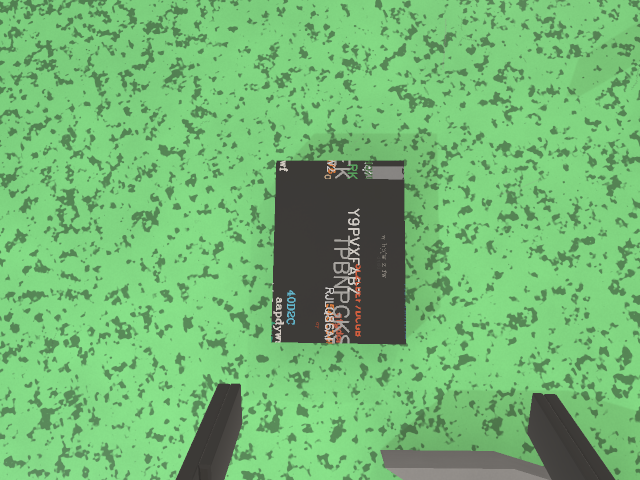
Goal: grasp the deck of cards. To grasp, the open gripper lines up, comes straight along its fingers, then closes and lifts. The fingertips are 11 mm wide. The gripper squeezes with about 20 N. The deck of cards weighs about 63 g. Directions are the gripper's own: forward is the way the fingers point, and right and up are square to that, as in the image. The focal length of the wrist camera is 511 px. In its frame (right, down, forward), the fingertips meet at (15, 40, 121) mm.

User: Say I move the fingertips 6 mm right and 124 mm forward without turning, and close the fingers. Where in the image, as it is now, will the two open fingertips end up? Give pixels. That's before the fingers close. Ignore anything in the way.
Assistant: (305, 251) and (450, 254)

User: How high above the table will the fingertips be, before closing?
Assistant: 3 mm

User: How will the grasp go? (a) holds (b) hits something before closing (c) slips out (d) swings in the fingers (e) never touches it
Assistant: b

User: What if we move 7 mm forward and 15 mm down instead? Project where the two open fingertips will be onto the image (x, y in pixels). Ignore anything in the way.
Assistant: (249, 437) and (513, 447)

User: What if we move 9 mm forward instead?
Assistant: (249, 381) and (516, 390)

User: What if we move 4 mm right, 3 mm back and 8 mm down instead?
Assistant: (256, 438) and (546, 449)

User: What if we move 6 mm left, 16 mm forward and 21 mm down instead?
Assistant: (233, 435) and (477, 444)

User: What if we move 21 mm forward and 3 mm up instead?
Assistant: (256, 349) and (504, 356)

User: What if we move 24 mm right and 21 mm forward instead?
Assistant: (341, 361) and (591, 368)

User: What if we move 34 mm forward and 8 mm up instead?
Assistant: (263, 313) and (493, 319)
